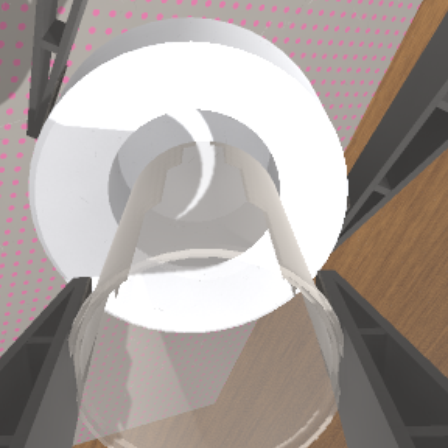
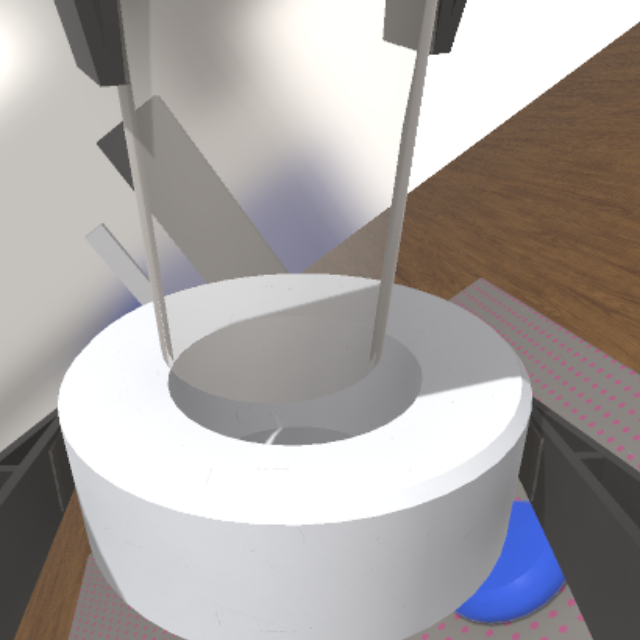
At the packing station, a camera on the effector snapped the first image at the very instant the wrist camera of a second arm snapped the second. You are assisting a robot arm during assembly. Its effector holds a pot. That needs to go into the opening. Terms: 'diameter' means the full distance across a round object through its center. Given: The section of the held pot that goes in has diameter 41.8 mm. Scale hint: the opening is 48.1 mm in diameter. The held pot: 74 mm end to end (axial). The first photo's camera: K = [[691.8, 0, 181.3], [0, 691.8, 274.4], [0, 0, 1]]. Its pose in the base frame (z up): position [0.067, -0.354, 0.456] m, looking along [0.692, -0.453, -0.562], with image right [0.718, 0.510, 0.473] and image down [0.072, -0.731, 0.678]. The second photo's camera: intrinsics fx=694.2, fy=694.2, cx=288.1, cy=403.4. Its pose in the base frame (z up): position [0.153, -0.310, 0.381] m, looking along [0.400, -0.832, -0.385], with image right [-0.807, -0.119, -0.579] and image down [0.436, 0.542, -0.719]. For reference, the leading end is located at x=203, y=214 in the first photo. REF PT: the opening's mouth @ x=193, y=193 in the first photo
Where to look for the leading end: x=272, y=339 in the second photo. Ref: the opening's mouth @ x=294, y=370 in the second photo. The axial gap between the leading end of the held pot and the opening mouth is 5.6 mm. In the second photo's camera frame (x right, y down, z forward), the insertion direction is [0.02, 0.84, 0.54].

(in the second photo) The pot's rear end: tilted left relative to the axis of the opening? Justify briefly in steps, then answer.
Leading end at x=272, y=339
50 mm back along its center line: x=270, y=45
If it were straight, that would be at x=260, y=43
The difference has a component of 10.8 px right
At about 6.72 px/mm, that's 10.8 / 6.72 = 1.6 mm
Its rear end leans asin(1.6 / 50) = 2° that way, so its leading end points left
=> no
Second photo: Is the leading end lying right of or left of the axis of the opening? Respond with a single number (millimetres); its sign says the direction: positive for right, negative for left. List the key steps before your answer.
Leading end at x=272, y=339, opening at x=294, y=370
Gap along the axis ≈ 5.6 mm
Pushed straight in, it lands at x=273, y=364
Its miss has a component of 21.0 px left
Scale that way ≈ 5.2 px/mm
Offset = 21.0 / 5.2 = 4.0 mm
=> -4.0
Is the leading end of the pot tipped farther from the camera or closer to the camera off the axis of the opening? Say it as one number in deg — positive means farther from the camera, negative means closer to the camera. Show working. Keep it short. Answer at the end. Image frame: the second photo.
If it were straight, the pot would be seen about 62° from end-on
It's seen about 60° from end-on
Its rear end leans 62 - 60 = 2° closer to the camera, so its leading end points farther from the camera
=> 2
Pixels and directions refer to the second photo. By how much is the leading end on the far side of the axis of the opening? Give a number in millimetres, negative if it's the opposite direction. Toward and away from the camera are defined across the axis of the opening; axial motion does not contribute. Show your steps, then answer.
The second photo: leading end at x=272, y=339, opening at x=294, y=370
The first photo: leading end at x=203, y=214, opening at x=193, y=193
Let g be the gap along the axis, d the offset away from the second photo's camera, and s the offset to the right in the second photo
s ≈ -4.0 mm
In the second photo it looks 6.1 mm out along the axis: 0.86 g + 0.5 d + 0.01 s = 6.1
In the first photo it looks 5.9 mm out along the axis: 0.42 g + 0.84 d - 0.36 s = 5.9
Solving: g = 5.7 mm, d = 2.5 mm
=> 2.5
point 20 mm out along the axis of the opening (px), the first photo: x=194, y=226
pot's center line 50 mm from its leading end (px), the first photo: x=204, y=307
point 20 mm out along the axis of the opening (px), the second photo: x=292, y=272
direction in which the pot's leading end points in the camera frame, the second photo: [-0.01, 0.81, 0.58]
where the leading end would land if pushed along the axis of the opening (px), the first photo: x=203, y=205
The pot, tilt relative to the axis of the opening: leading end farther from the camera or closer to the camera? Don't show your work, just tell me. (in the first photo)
farther
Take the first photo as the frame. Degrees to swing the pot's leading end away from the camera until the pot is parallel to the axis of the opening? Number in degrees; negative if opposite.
-3
